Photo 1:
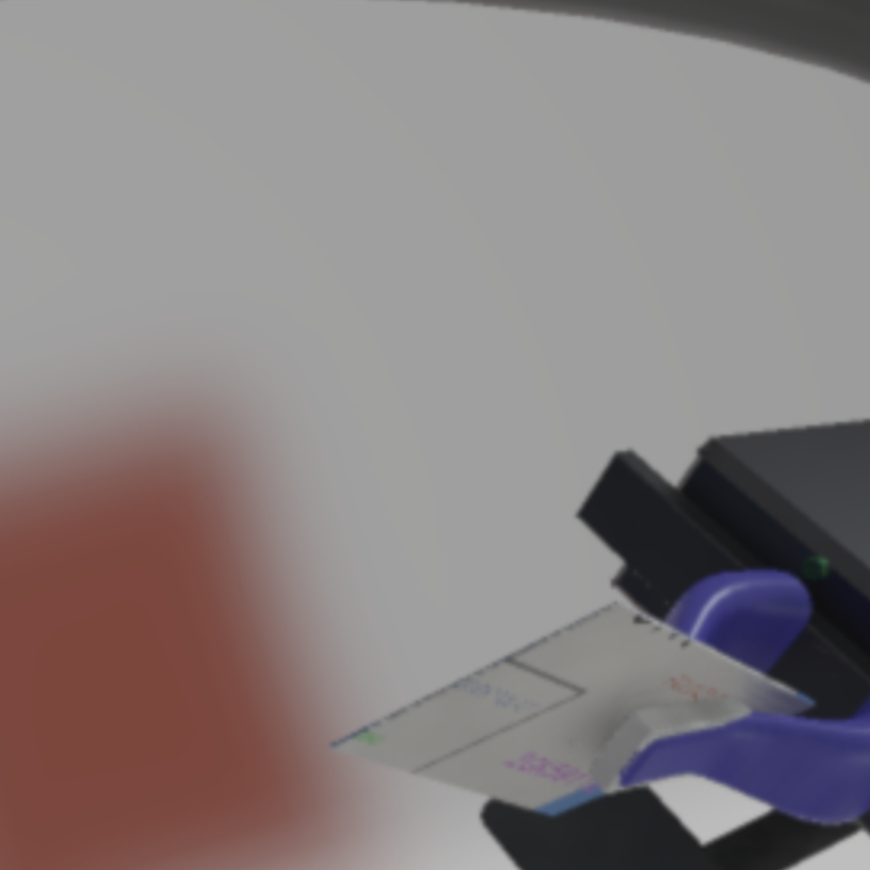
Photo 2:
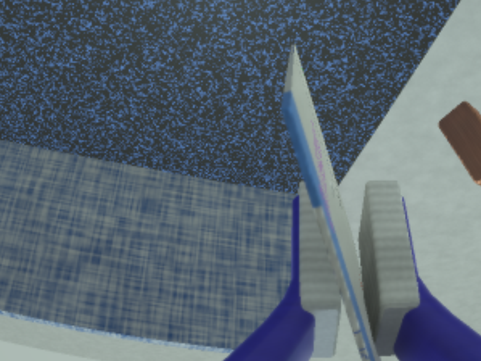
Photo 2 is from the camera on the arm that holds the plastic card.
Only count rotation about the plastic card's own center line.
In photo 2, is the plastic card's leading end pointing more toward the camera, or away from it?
Away
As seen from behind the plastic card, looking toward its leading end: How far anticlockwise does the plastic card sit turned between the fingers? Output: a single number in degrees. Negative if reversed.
17.0
